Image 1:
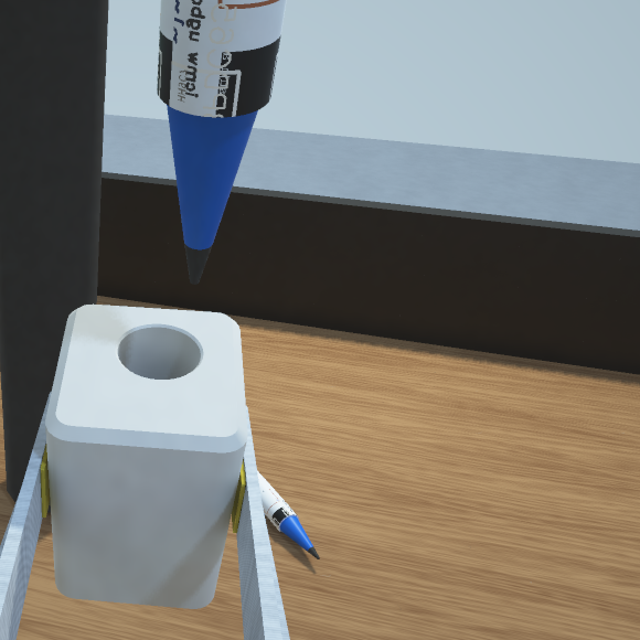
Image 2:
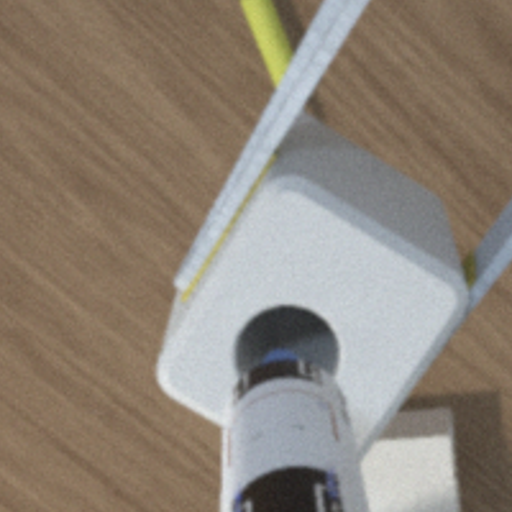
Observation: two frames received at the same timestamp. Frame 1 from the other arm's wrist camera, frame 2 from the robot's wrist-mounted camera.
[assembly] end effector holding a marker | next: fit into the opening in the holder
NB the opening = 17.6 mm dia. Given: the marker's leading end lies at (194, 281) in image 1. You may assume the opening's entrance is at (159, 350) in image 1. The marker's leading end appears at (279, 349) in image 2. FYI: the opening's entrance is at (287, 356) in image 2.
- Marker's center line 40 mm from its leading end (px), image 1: (217, 55)
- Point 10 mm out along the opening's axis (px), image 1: (162, 311)
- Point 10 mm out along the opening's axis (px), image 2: (286, 376)
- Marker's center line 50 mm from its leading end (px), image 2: (289, 457)
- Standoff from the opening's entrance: 22.2 mm
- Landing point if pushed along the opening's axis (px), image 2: (282, 306)
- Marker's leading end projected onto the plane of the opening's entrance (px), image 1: (183, 373)
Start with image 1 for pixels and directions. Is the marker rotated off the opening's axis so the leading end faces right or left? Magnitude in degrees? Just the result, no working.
Right, 1°
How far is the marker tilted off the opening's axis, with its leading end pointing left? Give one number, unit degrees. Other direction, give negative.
-1
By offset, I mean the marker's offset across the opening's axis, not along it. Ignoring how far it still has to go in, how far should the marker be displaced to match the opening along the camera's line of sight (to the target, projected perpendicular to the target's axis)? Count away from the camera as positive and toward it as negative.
+6.7 mm
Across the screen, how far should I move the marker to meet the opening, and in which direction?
5.5 mm to the left
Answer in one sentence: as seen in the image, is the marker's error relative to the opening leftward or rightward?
Its error is rightward.
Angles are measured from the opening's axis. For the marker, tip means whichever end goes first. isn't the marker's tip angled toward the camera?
no
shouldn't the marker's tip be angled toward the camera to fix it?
yes
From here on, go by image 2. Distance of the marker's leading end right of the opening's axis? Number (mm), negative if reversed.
-1.4
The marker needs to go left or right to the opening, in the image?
Right
